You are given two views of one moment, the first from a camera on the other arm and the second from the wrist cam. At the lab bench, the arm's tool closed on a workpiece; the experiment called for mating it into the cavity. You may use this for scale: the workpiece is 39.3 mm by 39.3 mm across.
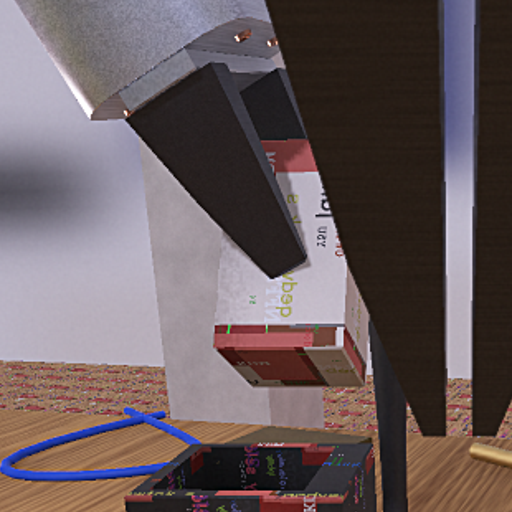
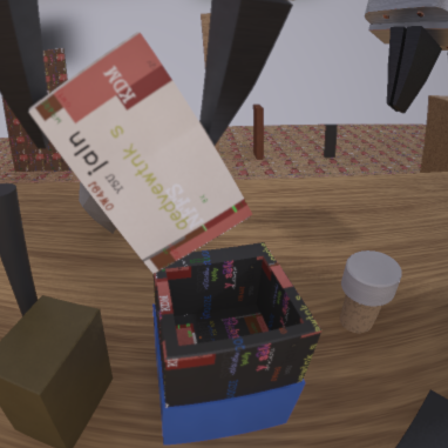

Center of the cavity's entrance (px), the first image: (248, 466)
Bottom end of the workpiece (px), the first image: (294, 369)
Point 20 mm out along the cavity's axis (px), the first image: (242, 404)
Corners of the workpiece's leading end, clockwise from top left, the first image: (216, 350), (341, 349), (363, 386), (253, 387)
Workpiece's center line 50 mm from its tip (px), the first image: (302, 223)
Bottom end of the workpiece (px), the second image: (193, 220)
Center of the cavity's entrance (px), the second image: (228, 295)
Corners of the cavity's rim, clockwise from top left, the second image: (165, 268), (263, 255), (304, 322), (178, 345)
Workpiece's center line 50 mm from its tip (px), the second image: (119, 112)
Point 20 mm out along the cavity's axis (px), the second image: (232, 253)
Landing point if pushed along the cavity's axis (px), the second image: (193, 278)
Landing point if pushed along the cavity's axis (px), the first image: (300, 456)
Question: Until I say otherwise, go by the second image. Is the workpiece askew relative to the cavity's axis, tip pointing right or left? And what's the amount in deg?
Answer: Right, 28°
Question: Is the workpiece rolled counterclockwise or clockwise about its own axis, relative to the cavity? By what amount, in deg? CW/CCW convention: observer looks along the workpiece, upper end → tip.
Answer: 0°
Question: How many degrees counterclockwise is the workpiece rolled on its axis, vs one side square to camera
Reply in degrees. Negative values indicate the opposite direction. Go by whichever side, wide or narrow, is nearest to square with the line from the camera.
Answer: -6
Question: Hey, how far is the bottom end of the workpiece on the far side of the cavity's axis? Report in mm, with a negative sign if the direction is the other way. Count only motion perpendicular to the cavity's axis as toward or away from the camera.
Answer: 10.3
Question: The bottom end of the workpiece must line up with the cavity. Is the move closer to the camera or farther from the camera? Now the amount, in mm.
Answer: Closer, 10.3 mm
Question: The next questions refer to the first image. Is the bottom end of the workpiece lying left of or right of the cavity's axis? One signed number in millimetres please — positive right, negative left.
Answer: 16.5
